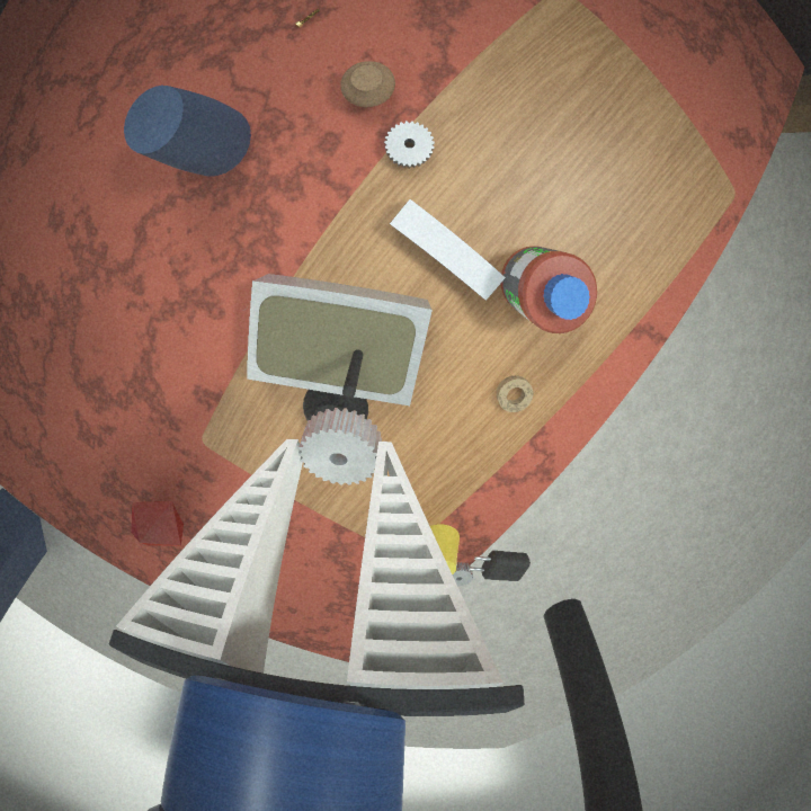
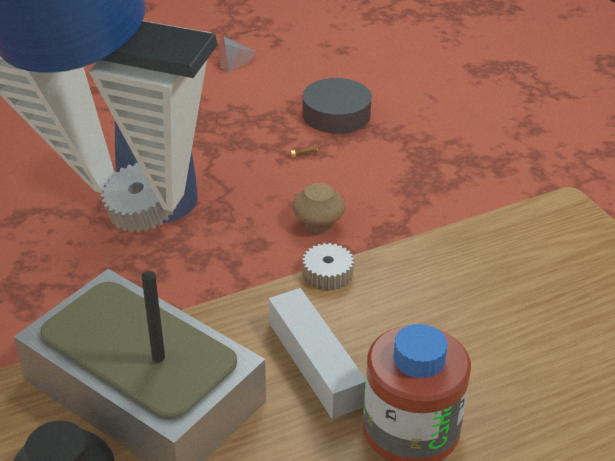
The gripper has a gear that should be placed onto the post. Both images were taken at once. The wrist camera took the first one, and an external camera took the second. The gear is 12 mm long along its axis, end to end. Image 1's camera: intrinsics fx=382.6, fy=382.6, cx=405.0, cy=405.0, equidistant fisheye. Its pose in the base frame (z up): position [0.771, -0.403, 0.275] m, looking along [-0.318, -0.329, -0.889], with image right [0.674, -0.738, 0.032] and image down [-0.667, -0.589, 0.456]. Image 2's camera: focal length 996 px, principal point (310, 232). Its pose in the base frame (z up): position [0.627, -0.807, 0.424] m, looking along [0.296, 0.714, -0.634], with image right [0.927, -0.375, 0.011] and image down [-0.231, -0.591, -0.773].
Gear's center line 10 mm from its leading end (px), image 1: (339, 455)
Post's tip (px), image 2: (148, 273)
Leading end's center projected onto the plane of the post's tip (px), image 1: (352, 393)
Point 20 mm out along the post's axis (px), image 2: (144, 241)
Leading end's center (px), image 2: (143, 205)
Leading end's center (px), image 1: (343, 437)
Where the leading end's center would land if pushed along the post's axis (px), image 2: (151, 274)
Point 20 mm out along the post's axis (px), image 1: (344, 411)
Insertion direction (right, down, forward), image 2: [-0.01, 0.77, 0.63]
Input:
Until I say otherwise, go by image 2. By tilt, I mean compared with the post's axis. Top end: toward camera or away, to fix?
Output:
away
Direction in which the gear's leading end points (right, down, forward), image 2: [0.14, 0.65, 0.75]
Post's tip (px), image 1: (348, 393)
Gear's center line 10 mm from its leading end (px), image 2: (137, 191)
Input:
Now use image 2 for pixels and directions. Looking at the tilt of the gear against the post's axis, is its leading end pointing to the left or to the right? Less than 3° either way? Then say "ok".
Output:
Right
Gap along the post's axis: 42.5 mm
